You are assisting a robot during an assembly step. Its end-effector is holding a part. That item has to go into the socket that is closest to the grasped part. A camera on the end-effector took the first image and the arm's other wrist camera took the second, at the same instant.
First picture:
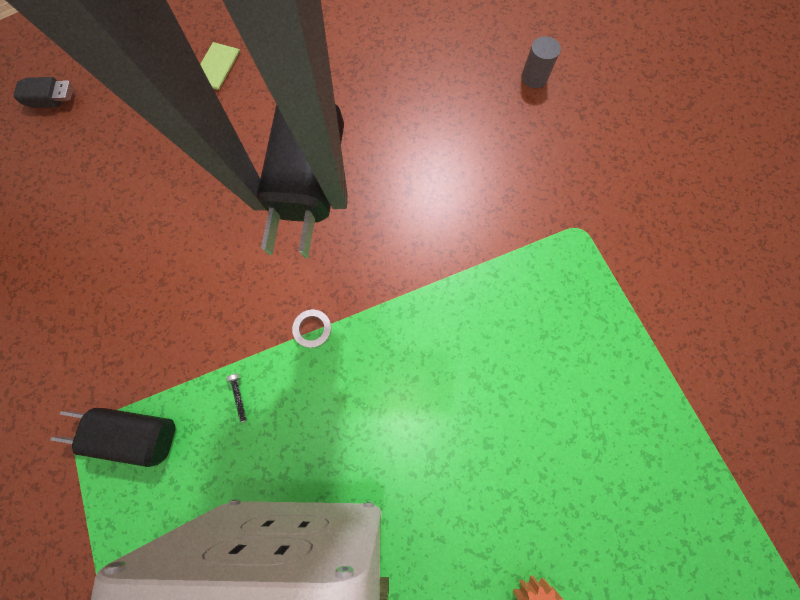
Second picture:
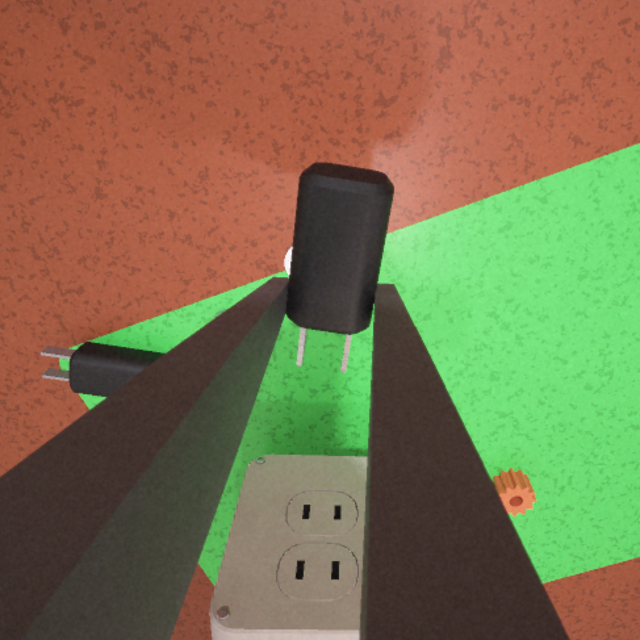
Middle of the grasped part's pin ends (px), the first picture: (284, 253)
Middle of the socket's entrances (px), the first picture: (259, 549)
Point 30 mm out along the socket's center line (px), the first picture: (270, 438)
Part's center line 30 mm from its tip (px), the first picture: (300, 173)
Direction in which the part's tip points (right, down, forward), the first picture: [-0.11, 0.97, -0.23]
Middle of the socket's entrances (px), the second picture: (317, 569)
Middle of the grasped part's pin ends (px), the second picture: (322, 363)
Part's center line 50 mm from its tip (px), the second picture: (345, 197)
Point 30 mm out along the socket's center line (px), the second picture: (319, 507)
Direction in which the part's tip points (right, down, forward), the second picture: [-0.16, 0.90, 0.41]
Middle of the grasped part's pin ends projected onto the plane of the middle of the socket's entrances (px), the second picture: (317, 579)
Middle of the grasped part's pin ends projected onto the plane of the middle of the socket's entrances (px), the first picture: (255, 554)
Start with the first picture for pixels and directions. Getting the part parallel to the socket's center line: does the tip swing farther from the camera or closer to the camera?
Closer
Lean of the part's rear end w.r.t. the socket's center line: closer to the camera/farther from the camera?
Closer
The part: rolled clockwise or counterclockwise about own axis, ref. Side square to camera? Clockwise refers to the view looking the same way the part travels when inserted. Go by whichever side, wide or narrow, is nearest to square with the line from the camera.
Clockwise
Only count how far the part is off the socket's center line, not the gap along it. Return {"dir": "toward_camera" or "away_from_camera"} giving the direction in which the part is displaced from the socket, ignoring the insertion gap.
{"dir": "toward_camera"}
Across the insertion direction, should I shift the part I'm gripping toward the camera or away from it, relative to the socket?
I should shift it away from the camera.
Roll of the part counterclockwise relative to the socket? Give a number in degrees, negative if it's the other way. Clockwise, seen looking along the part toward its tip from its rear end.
-3
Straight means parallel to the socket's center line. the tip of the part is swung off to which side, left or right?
left
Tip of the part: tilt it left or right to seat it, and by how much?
Right by 5°
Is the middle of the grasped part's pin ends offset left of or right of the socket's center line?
Left
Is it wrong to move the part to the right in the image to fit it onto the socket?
No
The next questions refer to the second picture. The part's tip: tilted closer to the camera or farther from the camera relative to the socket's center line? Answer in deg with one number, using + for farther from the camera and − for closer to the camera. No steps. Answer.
3
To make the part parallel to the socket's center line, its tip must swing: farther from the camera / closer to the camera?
Closer
